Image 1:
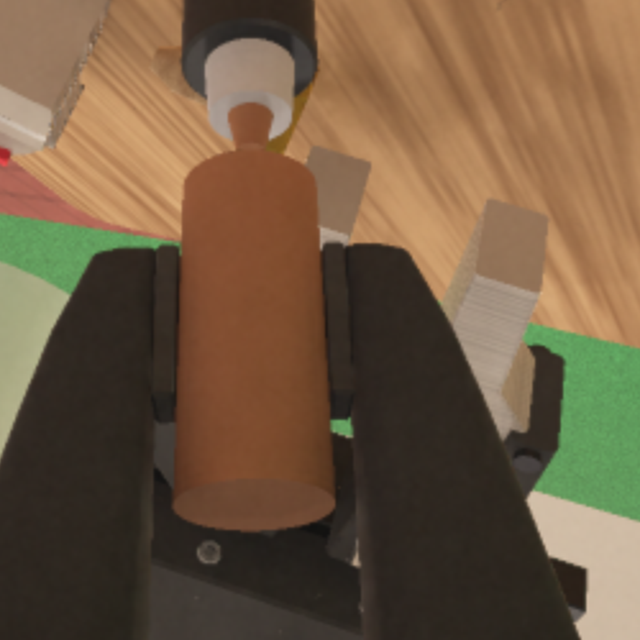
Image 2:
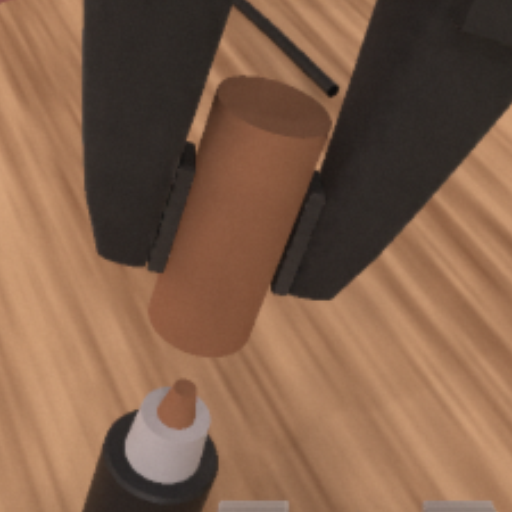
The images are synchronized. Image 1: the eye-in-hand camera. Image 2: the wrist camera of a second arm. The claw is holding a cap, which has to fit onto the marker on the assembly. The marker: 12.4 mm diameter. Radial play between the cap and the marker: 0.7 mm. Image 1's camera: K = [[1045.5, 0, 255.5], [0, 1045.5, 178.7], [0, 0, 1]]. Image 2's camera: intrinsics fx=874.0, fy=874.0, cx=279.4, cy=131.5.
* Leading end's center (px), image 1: (249, 188)
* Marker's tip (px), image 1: (250, 151)
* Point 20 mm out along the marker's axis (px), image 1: (253, 286)
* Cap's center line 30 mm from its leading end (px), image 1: (253, 424)
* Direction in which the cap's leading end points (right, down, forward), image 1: [-0.01, -0.82, 0.58]
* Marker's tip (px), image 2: (185, 388)
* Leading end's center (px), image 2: (199, 320)
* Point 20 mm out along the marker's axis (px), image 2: (221, 288)
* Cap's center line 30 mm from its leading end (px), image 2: (256, 158)
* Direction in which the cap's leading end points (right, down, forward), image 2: [-0.30, 0.84, 0.44]
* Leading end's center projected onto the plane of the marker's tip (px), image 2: (183, 364)
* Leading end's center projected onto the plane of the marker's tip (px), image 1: (248, 127)
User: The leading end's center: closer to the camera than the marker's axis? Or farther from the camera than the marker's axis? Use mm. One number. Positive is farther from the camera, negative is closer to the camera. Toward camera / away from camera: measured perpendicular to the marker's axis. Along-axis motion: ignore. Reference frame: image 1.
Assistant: -5.0
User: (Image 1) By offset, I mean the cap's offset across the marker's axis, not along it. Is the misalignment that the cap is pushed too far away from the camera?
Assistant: No
